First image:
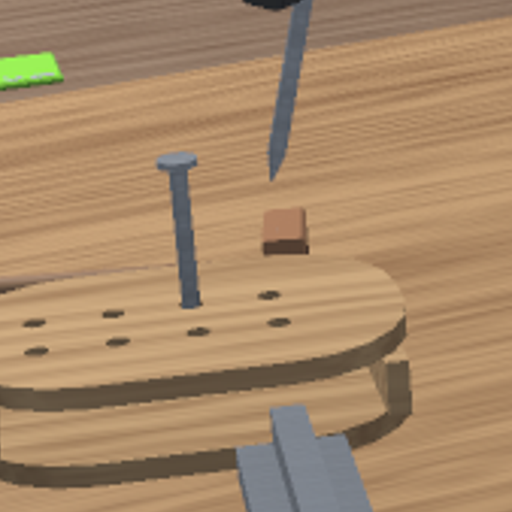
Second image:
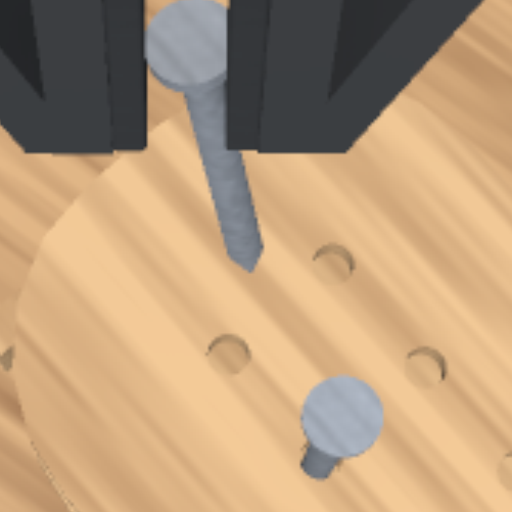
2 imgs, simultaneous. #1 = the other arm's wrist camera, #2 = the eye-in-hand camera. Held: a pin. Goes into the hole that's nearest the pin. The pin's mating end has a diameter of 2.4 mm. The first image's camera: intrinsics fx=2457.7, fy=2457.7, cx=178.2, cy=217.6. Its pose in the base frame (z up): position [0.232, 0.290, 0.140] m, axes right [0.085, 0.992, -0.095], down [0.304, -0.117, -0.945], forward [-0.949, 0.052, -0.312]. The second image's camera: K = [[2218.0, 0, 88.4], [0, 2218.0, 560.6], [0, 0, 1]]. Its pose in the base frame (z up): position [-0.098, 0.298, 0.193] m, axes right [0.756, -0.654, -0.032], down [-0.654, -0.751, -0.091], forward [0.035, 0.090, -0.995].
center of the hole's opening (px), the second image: [228, 354]

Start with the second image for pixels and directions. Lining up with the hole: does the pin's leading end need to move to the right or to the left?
left

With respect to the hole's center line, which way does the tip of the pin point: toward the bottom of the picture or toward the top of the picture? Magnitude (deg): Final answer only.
down, 12°

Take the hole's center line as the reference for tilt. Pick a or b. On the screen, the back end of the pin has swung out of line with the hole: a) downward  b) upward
b
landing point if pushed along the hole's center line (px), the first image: [282, 300]
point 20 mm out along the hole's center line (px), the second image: [237, 299]
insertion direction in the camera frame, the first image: [0.10, 0.95, 0.31]
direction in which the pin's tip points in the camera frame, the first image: [-0.15, 0.94, 0.31]
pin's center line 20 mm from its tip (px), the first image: [297, 32]
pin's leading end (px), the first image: [271, 180]
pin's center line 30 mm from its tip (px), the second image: [193, 47]
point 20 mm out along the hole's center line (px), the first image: [256, 151]
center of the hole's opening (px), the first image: [269, 295]

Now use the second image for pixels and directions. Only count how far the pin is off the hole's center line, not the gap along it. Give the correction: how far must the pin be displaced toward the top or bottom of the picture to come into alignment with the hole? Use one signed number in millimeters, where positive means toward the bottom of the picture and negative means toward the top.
+2.7 mm

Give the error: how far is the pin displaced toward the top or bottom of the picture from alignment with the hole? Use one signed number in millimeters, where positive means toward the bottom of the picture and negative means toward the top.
-2.7 mm
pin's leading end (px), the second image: [250, 270]
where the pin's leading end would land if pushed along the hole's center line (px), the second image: [241, 318]

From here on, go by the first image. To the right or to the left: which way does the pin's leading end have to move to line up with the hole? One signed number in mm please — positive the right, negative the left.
-1.6

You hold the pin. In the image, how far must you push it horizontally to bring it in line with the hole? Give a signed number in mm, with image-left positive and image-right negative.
+1.6 mm
